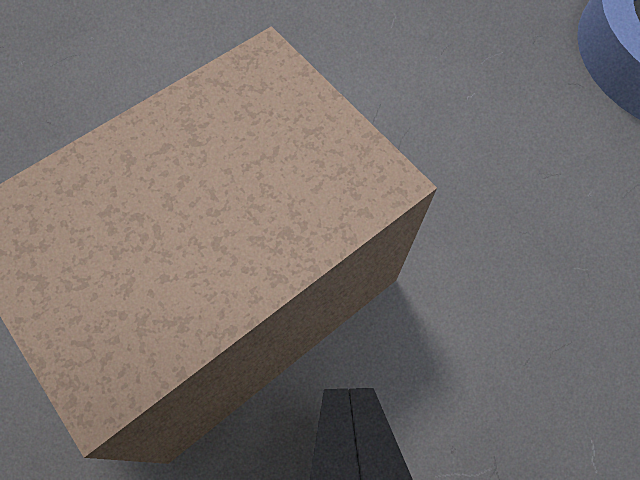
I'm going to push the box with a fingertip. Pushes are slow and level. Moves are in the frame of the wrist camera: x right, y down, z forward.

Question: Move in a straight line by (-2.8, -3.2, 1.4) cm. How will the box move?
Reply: It slides along with almost no turn.
